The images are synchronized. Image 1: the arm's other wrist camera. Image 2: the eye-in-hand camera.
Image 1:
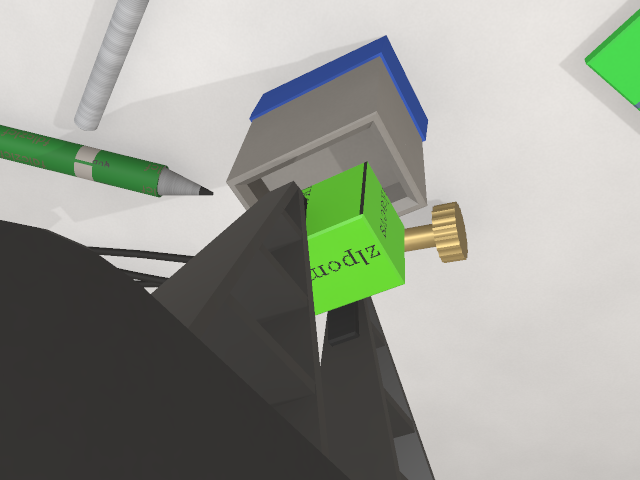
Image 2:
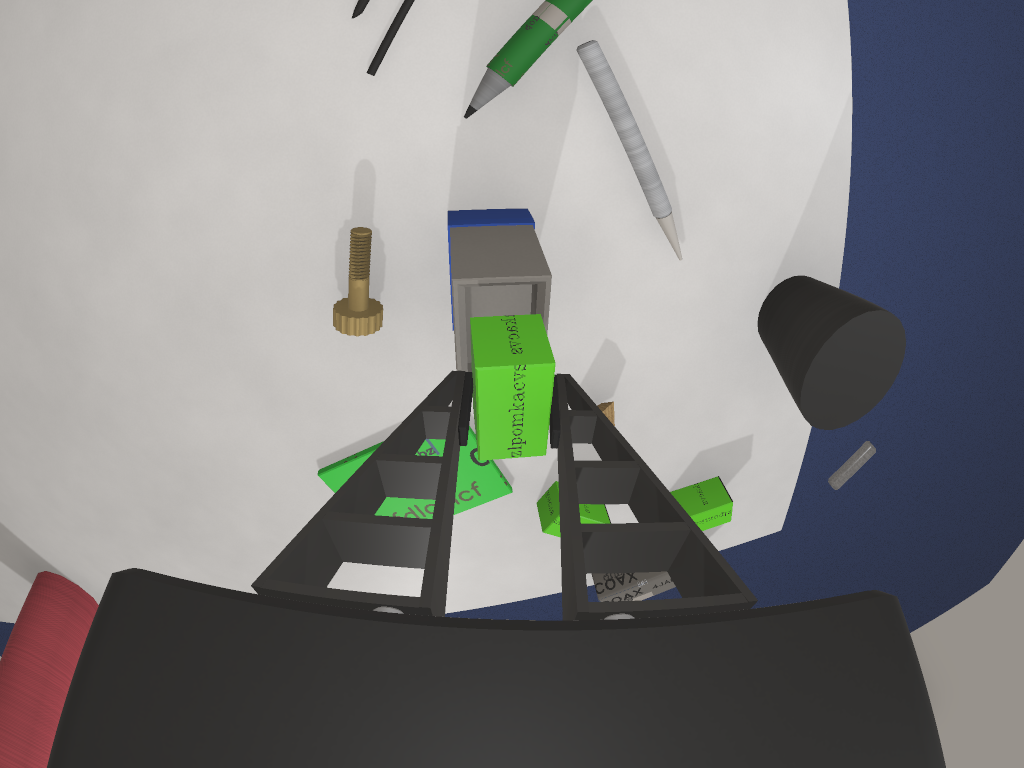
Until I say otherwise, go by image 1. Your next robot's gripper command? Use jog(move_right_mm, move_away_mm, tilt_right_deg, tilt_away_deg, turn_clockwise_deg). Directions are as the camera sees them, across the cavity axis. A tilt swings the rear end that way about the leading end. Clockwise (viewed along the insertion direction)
jog(-0.4, 0.0, 0, 0, 0)
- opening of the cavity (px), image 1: (325,194)
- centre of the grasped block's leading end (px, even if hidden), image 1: (323,219)
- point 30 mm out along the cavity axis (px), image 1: (312,270)
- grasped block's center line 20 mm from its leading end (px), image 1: (313,273)
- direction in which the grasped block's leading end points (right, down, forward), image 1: [0.10, -0.57, 0.81]
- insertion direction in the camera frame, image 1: [0.10, -0.58, 0.81]
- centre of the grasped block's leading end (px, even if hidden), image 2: (504,362)
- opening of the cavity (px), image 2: (501,338)
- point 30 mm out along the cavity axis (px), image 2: (513,408)
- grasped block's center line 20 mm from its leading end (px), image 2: (513,412)
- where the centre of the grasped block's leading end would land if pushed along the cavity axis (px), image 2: (500,339)
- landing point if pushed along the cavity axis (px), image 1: (327,194)

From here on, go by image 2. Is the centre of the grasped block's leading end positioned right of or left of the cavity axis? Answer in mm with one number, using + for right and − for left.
0
